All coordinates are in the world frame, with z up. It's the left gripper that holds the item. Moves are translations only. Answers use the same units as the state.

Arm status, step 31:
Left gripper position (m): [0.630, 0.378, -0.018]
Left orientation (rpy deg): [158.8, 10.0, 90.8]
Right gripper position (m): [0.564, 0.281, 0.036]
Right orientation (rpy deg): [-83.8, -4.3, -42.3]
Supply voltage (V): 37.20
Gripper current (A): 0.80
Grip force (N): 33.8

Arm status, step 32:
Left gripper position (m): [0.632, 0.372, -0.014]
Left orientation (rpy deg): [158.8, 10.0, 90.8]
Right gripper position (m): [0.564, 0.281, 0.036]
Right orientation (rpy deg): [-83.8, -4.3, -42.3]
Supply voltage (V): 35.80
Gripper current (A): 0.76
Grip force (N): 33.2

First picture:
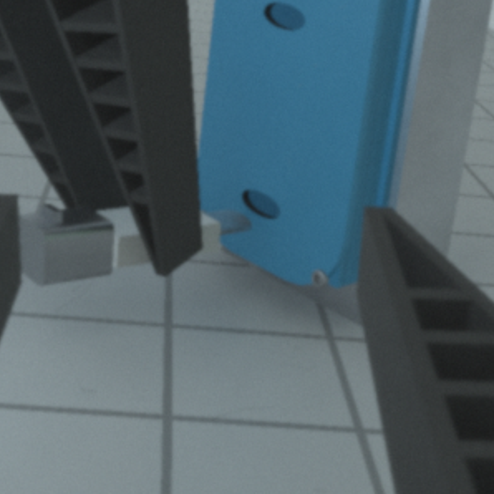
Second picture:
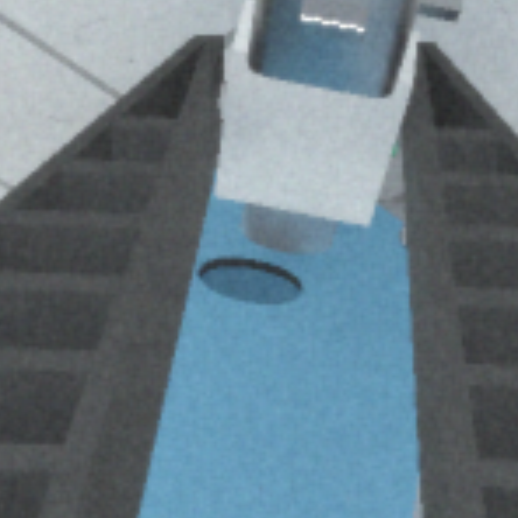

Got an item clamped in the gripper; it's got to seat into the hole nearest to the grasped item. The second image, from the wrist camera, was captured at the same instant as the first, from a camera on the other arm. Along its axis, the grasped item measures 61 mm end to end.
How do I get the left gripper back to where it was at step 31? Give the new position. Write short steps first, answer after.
Now at [0.632, 0.372, -0.014]
Move by [-0.002, 0.006, -0.004]
x: 0.632 - 0.002 = 0.630
y: 0.372 + 0.006 = 0.378
z: -0.014 - 0.004 = -0.018
So: [0.630, 0.378, -0.018]
